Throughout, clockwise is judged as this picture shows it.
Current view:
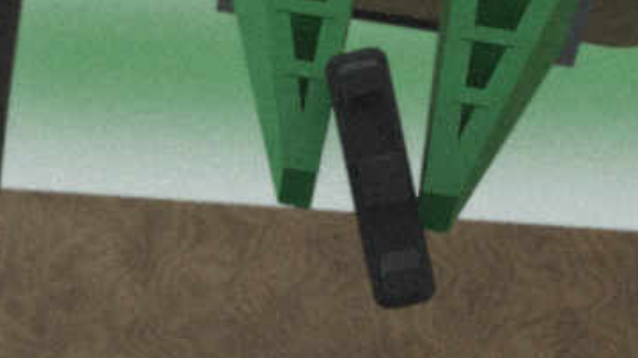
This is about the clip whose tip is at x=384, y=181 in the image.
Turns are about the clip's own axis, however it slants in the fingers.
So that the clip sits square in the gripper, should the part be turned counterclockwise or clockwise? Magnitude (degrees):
Clockwise, 23°
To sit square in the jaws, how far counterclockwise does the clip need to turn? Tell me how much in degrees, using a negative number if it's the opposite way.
-23
